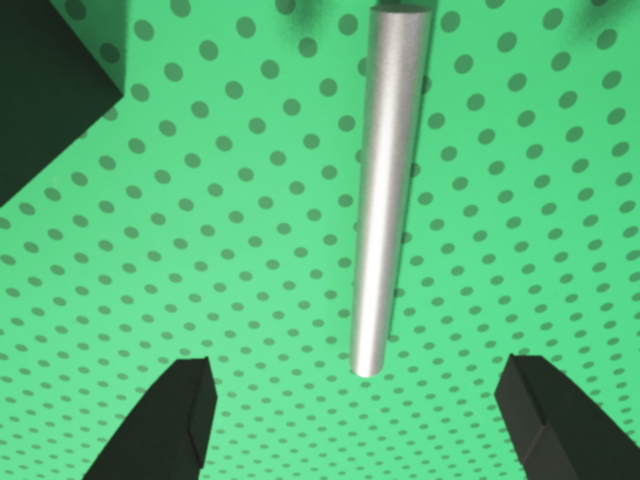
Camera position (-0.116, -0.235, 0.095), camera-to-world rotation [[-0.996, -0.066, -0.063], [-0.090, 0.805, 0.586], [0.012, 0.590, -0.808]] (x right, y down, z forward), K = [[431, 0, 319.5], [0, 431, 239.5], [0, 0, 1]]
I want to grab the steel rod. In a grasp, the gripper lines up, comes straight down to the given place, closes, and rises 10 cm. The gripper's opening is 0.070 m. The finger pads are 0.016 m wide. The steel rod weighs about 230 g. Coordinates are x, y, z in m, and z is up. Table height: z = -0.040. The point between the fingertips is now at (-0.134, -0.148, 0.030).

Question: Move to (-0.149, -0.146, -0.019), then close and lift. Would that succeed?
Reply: No

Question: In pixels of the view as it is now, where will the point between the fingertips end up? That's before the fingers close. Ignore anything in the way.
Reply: (387, 259)

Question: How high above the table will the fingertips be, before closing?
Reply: 0.021 m

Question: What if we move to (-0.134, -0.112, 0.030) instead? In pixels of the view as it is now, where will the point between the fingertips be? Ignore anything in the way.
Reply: (340, 452)

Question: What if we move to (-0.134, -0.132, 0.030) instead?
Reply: (349, 412)

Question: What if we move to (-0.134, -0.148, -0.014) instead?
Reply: (346, 263)

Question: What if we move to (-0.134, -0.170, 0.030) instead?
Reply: (372, 311)

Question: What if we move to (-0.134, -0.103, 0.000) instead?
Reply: (333, 384)

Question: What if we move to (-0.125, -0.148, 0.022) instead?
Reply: (317, 349)

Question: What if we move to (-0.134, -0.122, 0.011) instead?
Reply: (341, 377)
